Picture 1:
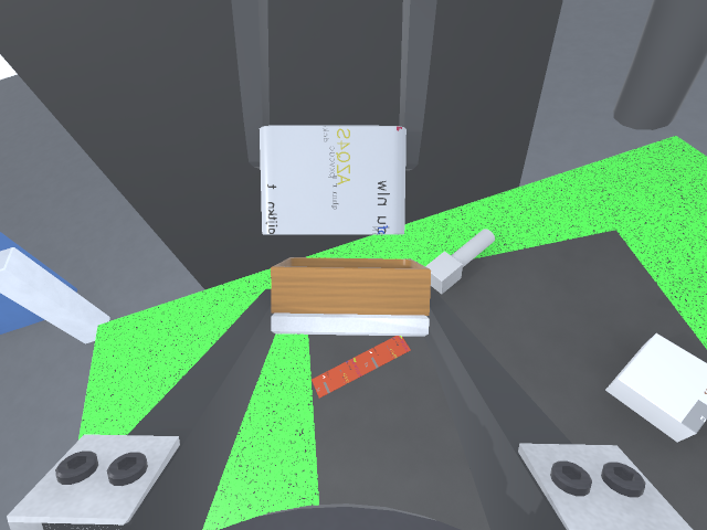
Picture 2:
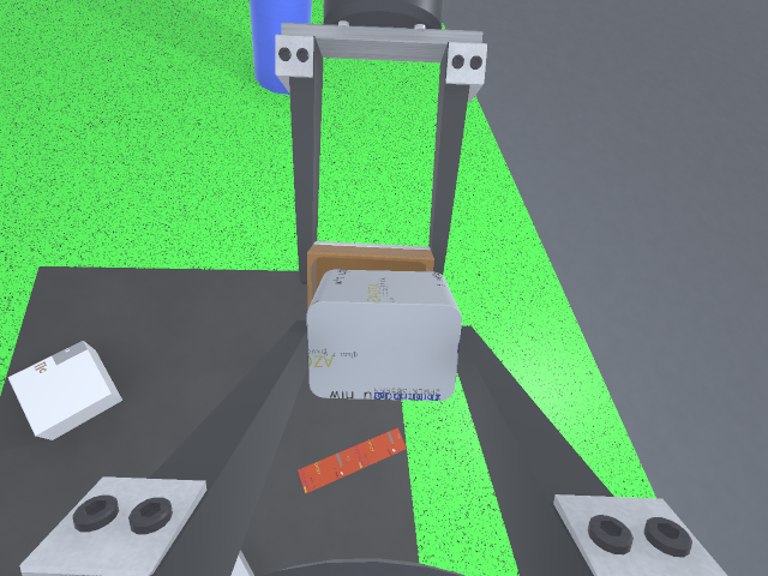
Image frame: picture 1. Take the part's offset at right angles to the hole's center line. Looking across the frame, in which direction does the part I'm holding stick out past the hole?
To the left.
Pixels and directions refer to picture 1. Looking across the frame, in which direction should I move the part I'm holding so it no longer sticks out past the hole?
To the right.
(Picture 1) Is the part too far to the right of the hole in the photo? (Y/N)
N
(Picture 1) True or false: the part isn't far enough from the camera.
False
